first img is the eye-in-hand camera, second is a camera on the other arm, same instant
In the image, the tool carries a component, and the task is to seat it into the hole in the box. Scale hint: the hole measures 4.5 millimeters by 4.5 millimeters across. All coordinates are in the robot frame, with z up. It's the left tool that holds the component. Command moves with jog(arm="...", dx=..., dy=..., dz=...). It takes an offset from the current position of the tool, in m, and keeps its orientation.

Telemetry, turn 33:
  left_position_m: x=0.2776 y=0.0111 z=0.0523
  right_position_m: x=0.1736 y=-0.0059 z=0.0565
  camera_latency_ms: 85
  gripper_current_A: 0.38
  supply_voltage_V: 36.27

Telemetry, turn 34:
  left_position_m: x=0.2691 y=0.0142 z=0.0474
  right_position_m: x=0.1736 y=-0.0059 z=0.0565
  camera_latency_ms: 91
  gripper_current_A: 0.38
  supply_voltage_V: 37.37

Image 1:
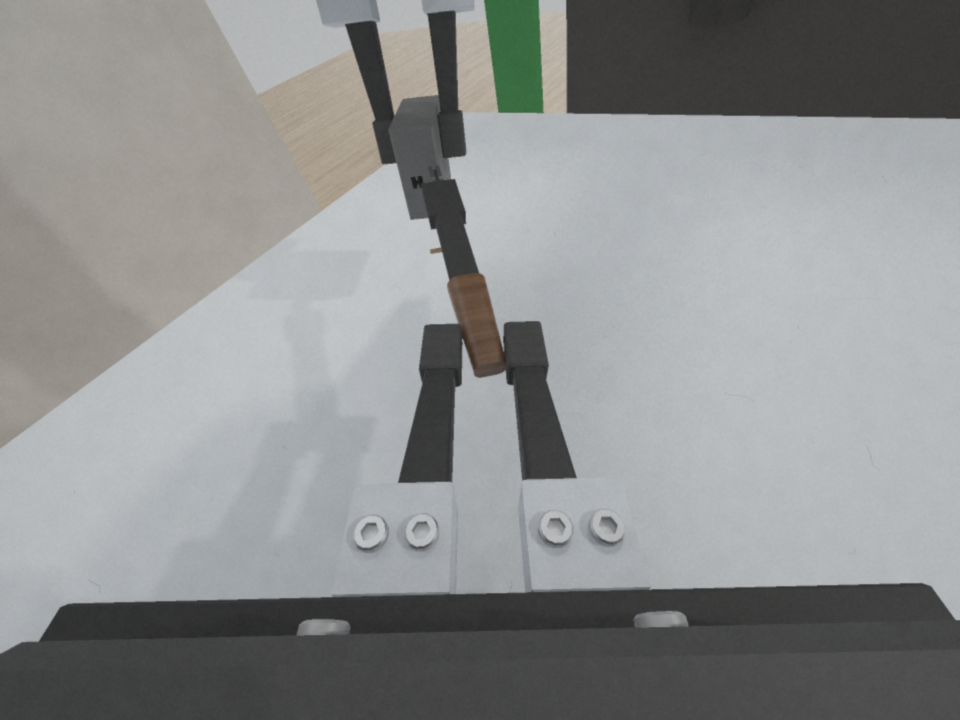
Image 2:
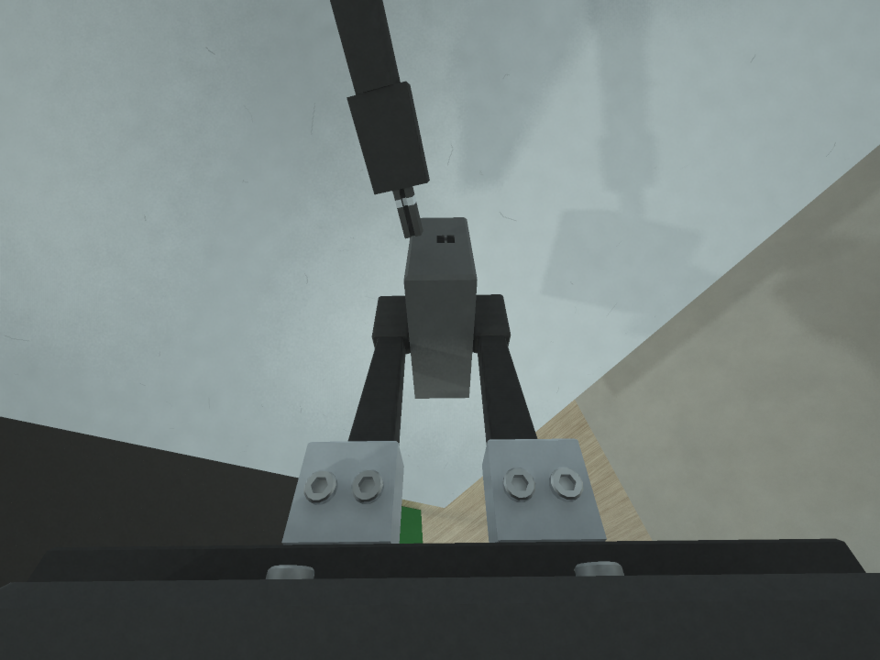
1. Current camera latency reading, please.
91 ms
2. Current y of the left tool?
0.0142 m
